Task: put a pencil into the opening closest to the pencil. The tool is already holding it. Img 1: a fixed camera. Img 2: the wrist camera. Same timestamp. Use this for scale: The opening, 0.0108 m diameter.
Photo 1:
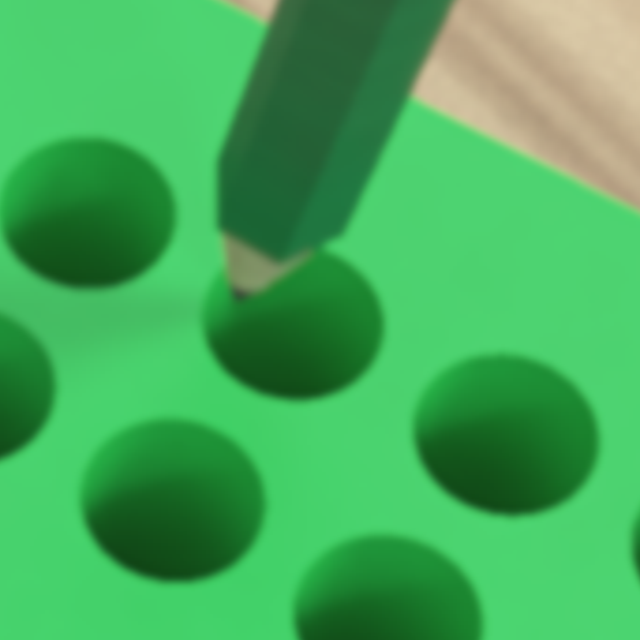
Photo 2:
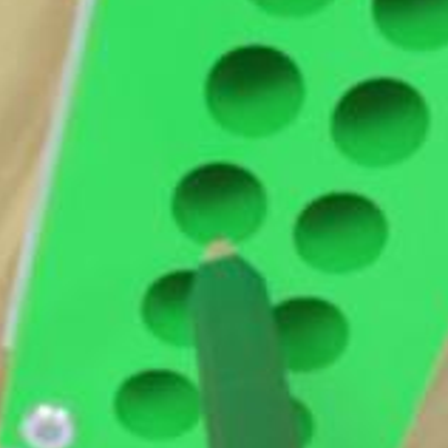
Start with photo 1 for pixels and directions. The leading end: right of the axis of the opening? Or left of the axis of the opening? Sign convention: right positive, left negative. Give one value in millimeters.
-3.4
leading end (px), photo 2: [218, 238]
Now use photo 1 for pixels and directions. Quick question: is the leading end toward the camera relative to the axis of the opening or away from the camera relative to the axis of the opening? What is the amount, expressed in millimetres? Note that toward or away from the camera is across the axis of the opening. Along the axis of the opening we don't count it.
away, 0.2 mm
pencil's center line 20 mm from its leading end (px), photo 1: [309, 128]
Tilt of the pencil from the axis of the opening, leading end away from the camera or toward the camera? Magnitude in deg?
away, 3°
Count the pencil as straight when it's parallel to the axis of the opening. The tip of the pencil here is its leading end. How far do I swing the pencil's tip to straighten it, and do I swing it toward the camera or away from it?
3°, toward the camera
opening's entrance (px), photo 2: [219, 205]
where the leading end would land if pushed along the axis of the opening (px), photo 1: [236, 304]
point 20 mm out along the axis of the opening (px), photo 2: [224, 302]
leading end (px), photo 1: [238, 294]
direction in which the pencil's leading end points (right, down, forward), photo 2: [-0.10, -0.50, 0.86]
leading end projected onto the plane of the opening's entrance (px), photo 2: [218, 232]
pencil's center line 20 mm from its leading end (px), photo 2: [233, 324]
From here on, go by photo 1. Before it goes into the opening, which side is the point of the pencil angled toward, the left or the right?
It's angled toward the left.
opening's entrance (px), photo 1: [292, 321]
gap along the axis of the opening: 1.1 mm
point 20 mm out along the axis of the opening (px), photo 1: [345, 134]
